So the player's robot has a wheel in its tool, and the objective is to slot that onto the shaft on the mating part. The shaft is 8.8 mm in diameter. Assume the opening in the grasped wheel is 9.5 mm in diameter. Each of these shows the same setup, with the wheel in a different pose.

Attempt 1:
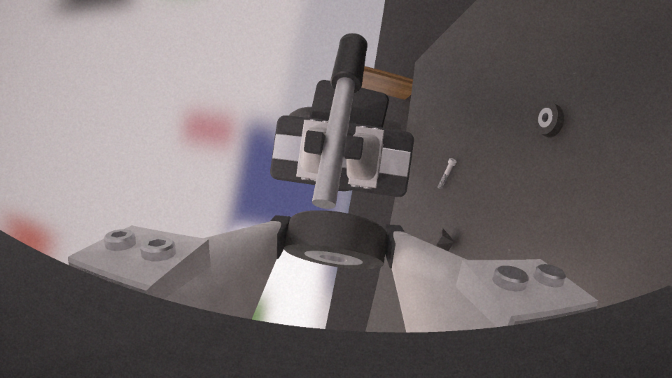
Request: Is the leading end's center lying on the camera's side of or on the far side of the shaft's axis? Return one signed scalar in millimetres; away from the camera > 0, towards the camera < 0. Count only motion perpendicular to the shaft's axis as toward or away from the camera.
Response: -0.5
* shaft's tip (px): (323, 204)

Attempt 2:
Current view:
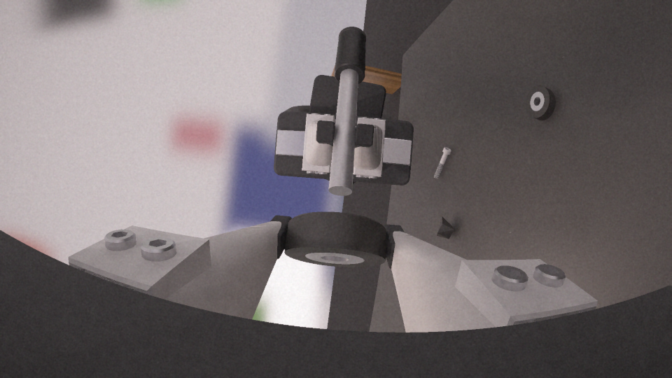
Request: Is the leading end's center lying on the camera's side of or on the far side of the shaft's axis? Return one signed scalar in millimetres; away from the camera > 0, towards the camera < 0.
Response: 0.0
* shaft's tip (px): (340, 191)

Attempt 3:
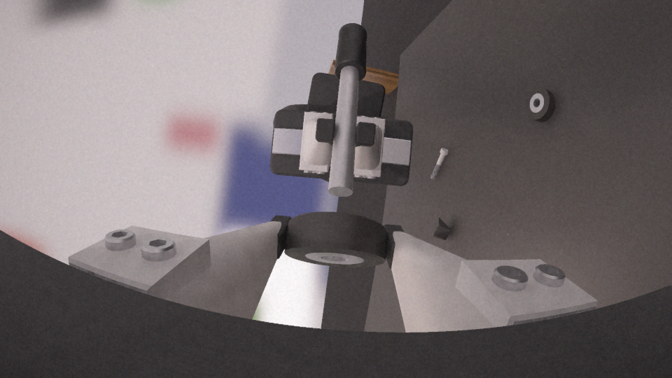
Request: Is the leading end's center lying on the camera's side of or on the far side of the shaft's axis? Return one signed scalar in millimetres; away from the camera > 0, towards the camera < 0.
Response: 3.6
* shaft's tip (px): (340, 191)

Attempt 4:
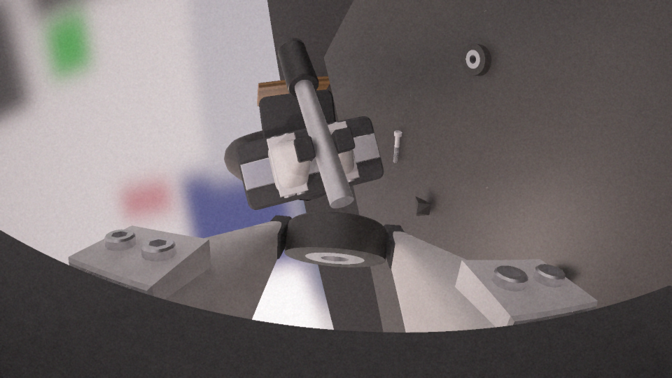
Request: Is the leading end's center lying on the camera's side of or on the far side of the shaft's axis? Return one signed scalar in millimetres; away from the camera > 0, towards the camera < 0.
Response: 2.4
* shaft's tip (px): (342, 202)
